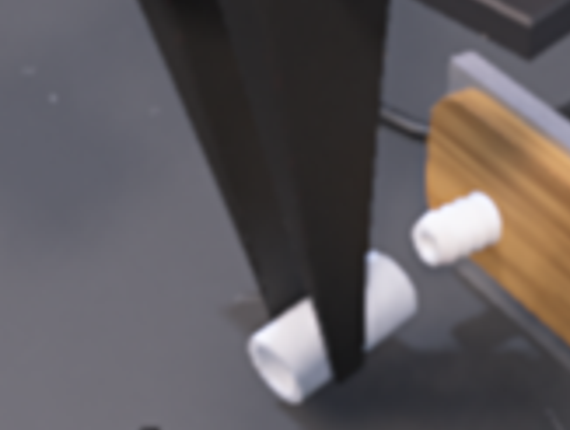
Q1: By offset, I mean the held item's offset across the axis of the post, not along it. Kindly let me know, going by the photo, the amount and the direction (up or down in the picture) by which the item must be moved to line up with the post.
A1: Up, 5.2 mm

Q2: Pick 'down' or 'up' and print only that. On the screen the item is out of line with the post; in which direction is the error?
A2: down

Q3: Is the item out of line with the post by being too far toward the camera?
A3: No

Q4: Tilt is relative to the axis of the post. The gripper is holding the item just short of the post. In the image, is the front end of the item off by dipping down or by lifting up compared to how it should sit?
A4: up

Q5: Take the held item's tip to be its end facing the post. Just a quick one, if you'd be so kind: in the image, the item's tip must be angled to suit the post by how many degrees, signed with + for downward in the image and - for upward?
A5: +11°
